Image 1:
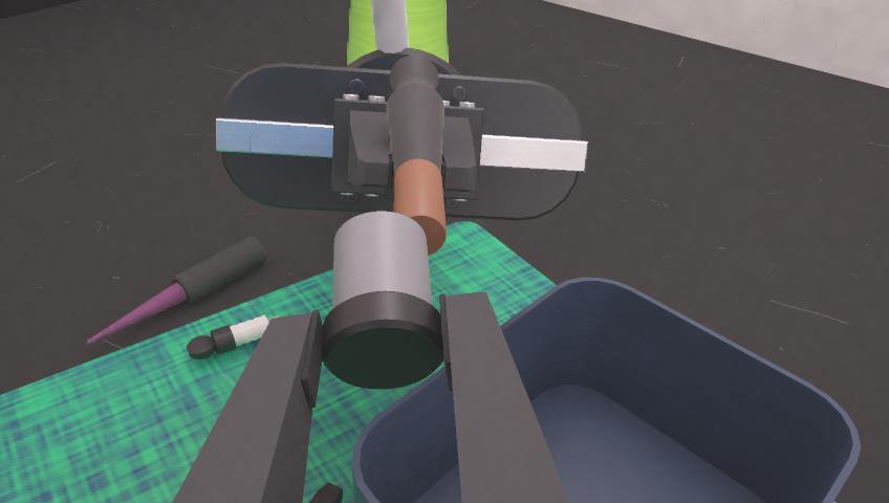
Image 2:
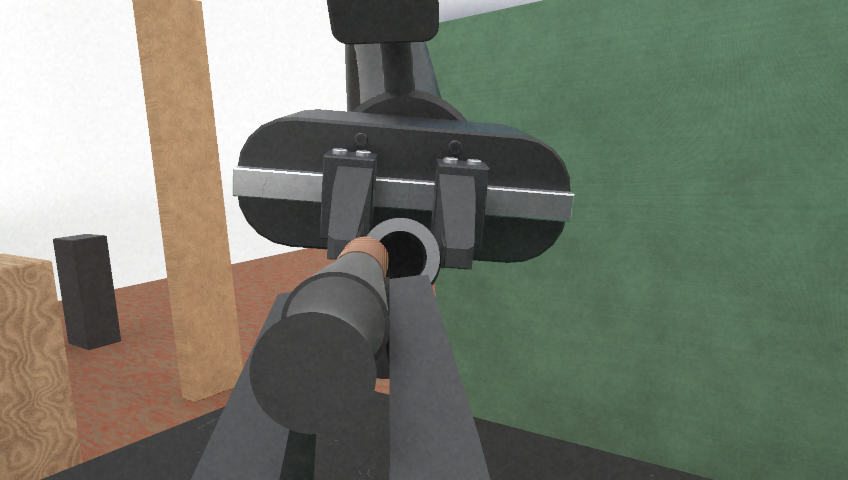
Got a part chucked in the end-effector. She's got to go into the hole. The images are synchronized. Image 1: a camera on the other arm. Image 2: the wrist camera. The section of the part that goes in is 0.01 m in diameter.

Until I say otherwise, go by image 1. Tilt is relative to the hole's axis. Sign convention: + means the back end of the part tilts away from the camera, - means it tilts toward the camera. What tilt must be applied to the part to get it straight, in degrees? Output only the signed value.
-11

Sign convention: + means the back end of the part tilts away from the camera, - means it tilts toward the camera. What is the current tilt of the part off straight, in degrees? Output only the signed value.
+11

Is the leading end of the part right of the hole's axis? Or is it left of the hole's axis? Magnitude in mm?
right, 7 mm

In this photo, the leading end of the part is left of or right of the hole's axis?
right
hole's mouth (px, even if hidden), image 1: (380, 243)
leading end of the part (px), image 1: (420, 236)
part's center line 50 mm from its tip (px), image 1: (415, 115)
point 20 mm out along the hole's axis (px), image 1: (378, 170)
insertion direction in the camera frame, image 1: [0.08, 0.75, -0.66]
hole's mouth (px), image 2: (400, 257)
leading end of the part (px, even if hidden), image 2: (365, 259)
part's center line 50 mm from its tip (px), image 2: (337, 319)
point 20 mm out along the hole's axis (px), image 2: (400, 252)
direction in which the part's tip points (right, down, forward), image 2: [-0.01, -0.13, 0.99]
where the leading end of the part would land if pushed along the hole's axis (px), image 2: (365, 260)
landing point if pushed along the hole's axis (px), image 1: (420, 242)
